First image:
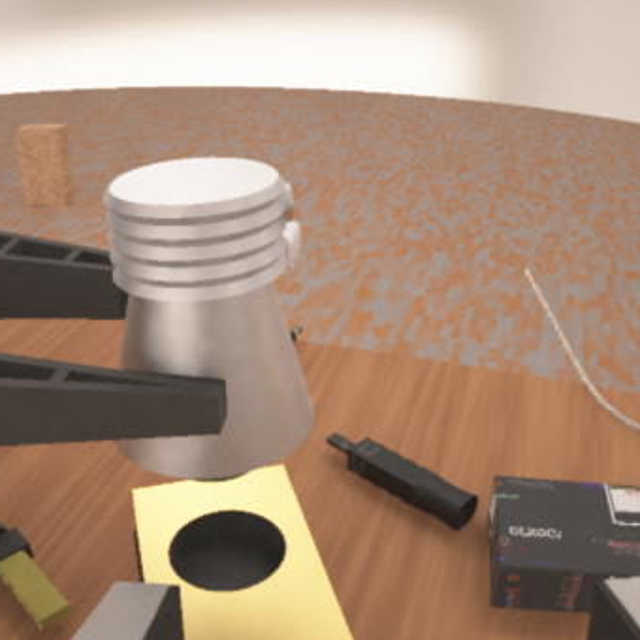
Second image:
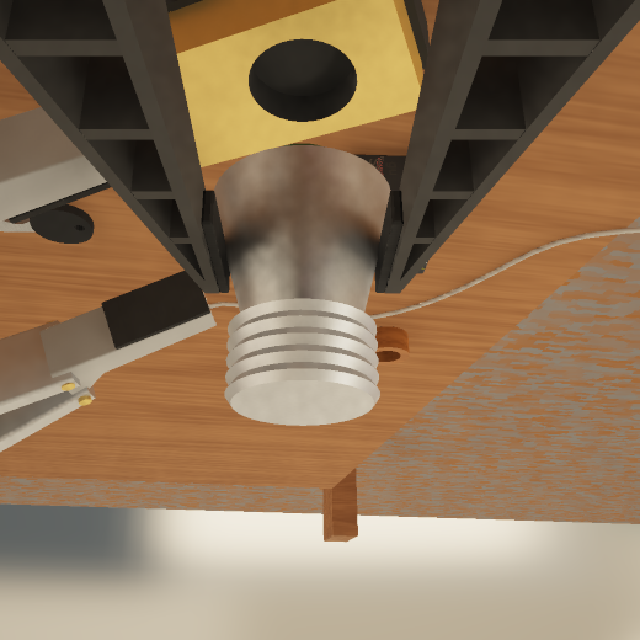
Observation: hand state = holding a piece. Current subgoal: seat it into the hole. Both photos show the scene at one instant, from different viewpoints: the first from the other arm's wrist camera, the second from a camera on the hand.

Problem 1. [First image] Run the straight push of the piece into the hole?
Yes. It's lined up and straight, so guide it straight in.
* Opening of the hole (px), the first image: (227, 548)
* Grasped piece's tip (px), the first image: (215, 451)
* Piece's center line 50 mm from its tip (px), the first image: (196, 216)
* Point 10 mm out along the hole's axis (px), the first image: (223, 515)
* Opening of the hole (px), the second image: (302, 83)
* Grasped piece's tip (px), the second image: (302, 172)
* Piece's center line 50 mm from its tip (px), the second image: (302, 373)
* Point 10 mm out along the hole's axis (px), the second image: (302, 114)
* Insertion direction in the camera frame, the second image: [0.00, -0.91, 0.40]
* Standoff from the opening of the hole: 27.4 mm
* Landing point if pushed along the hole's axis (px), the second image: (302, 83)
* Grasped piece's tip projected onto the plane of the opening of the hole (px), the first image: (226, 548)
